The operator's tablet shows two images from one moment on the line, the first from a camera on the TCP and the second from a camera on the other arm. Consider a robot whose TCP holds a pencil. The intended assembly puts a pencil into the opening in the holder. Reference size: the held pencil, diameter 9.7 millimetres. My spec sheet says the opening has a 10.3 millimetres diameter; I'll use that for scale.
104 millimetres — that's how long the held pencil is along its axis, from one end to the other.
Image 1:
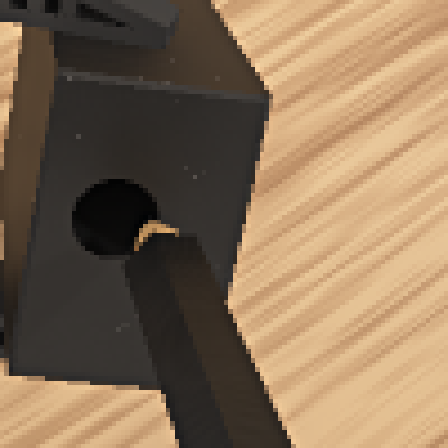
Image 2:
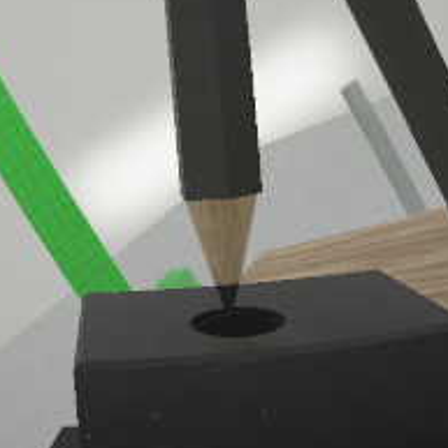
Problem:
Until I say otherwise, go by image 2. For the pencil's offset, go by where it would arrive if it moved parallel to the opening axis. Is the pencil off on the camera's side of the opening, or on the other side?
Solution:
the other side
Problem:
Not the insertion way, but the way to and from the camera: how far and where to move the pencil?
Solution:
3.9 mm closer to the camera
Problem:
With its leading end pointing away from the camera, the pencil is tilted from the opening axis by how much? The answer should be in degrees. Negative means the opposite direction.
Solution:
-0.4
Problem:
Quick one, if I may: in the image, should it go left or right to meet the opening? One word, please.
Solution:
right
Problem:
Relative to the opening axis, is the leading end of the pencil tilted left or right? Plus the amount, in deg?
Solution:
Right, 2.5 deg
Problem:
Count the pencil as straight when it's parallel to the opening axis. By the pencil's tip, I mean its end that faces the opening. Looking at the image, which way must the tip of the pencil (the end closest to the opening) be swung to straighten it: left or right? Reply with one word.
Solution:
left
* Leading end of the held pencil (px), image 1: [149, 222]
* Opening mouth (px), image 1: [115, 219]
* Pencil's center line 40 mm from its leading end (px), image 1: [213, 390]
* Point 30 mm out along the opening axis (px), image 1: [145, 347]
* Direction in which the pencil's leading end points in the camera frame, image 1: [-0.13, -0.15, 0.98]
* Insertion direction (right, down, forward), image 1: [-0.11, -0.19, 0.98]
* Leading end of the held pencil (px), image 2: [229, 309]
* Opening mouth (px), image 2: [237, 321]
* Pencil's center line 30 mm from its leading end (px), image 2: [208, 47]
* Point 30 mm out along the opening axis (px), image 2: [228, 44]
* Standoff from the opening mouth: 0.2 mm
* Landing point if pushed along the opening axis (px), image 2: [229, 310]
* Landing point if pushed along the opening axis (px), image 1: [148, 221]
